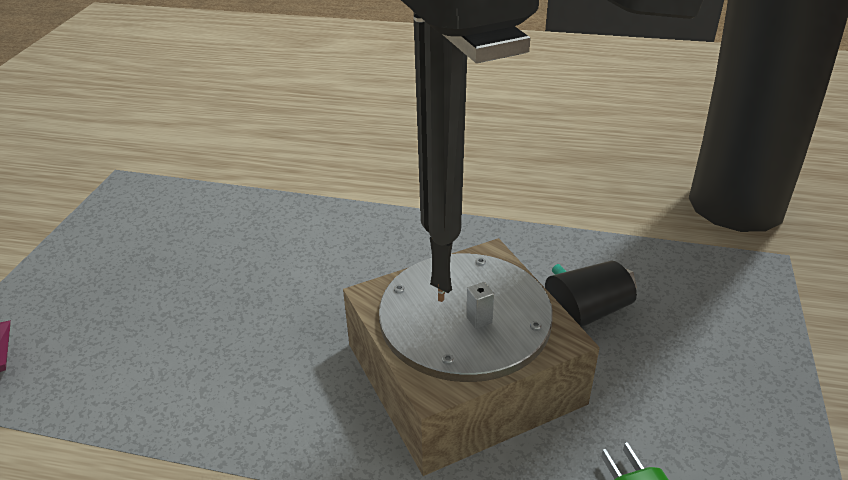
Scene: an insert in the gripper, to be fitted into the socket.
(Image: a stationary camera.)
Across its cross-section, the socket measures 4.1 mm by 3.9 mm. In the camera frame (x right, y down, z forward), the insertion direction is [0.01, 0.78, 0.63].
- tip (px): (441, 299)
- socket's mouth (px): (480, 290)
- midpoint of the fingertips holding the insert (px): (440, 236)
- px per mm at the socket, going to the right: 1.9
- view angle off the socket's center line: 47.8°
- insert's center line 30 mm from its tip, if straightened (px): (441, 254)
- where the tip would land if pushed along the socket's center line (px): (441, 302)
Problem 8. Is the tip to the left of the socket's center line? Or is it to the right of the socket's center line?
left
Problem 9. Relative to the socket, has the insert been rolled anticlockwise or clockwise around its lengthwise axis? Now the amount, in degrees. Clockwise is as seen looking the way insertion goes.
Hard to tell from this view: probably between 5.0° clockwise and 47.0° anticlockwise. I'd look again from closer, or from another side.
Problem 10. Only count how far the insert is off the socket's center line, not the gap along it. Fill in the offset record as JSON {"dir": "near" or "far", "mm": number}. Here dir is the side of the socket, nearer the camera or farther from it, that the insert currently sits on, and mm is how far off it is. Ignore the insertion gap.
{"dir": "near", "mm": 10.1}
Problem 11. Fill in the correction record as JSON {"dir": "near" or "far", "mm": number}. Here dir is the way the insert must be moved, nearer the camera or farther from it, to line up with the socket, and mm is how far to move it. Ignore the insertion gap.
{"dir": "far", "mm": 10.1}
